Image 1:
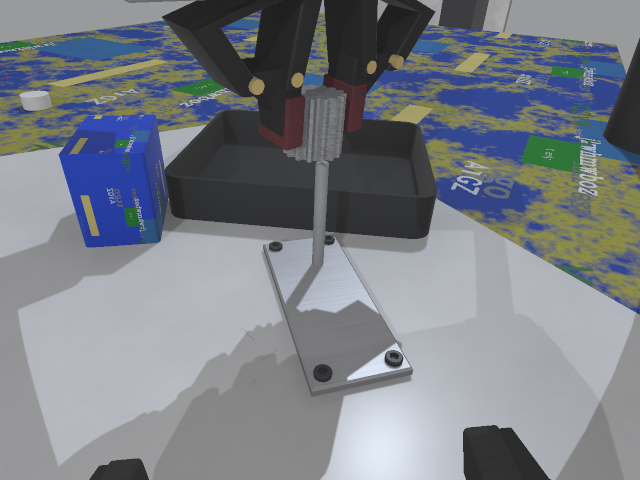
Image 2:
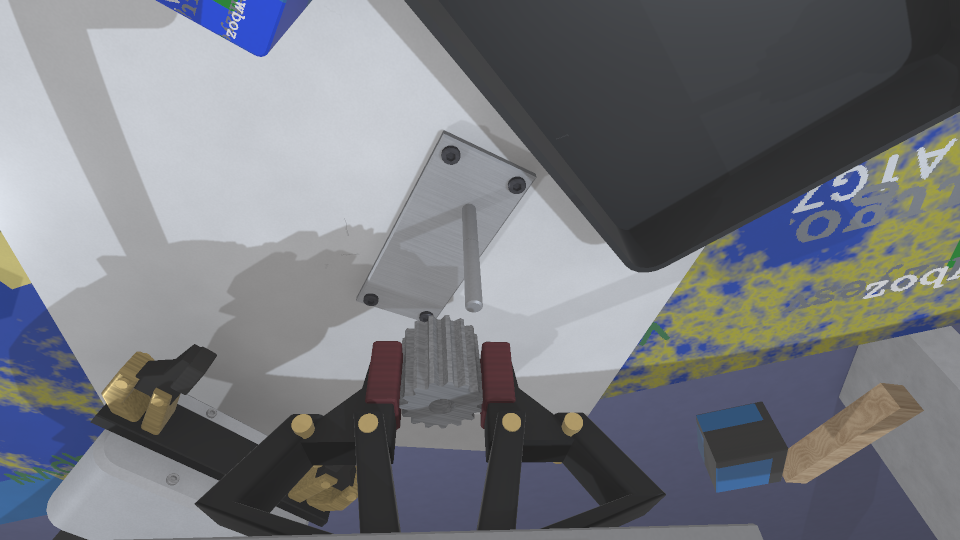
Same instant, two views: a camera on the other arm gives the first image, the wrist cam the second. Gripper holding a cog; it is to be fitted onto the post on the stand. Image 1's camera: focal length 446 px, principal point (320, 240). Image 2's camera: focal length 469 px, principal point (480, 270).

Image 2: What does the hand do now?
Swing the cog's tail end 2° to the left, pivoting on its leading end. Move the cog 10 mm to the right and 5 mm nearer to the camera. Then slide it straight on.
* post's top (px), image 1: (322, 162)
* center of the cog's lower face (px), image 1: (311, 151)
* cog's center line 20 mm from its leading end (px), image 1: (315, 98)
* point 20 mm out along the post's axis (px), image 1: (324, 114)
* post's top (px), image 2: (474, 307)
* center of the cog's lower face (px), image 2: (440, 340)
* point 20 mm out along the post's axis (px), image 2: (476, 361)
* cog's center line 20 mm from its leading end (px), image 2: (442, 398)
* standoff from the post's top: 9 mm
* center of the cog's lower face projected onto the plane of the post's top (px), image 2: (440, 318)
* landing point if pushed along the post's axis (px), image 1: (311, 172)
